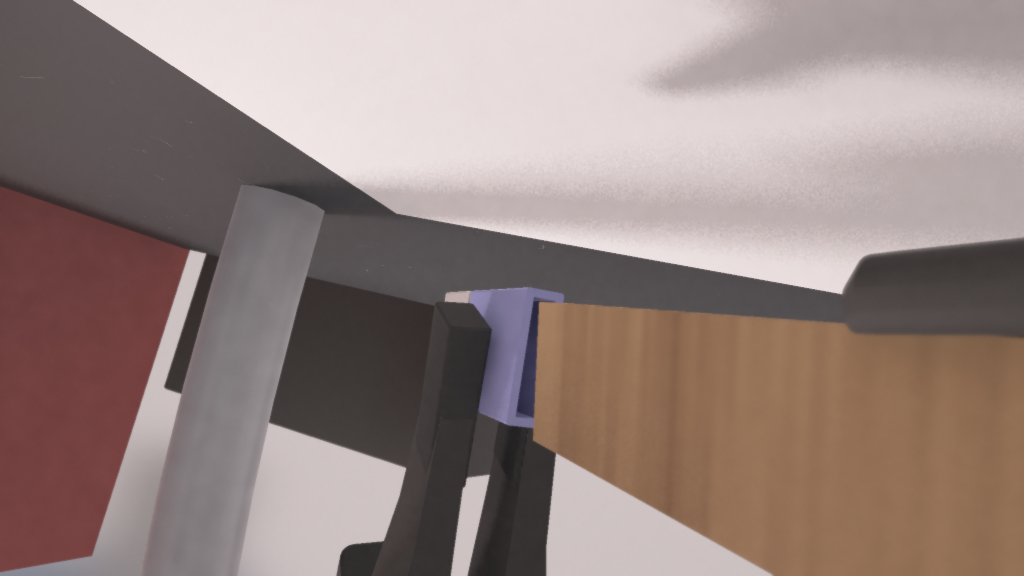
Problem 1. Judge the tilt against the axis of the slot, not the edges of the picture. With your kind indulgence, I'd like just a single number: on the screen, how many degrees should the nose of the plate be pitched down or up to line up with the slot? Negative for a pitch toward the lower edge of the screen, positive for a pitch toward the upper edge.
-2°

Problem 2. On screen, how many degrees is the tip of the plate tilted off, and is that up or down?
2°, up

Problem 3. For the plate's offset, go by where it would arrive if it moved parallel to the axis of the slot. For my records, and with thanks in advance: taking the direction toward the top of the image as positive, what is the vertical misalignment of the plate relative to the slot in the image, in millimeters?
-1.9 mm

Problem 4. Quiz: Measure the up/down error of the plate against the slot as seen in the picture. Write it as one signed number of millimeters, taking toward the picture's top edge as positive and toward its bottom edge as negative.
-1.9 mm

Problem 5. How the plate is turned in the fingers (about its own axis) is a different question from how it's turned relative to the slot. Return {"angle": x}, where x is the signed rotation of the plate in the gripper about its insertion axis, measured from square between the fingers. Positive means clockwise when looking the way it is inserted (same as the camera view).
{"angle": 9}

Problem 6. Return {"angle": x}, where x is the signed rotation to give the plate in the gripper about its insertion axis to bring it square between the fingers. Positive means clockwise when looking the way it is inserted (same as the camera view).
{"angle": -9}

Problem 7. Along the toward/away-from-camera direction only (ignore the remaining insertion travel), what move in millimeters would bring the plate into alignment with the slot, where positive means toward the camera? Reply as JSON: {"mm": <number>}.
{"mm": -6.4}

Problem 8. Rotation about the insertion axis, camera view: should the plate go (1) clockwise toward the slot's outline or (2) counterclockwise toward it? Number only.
1
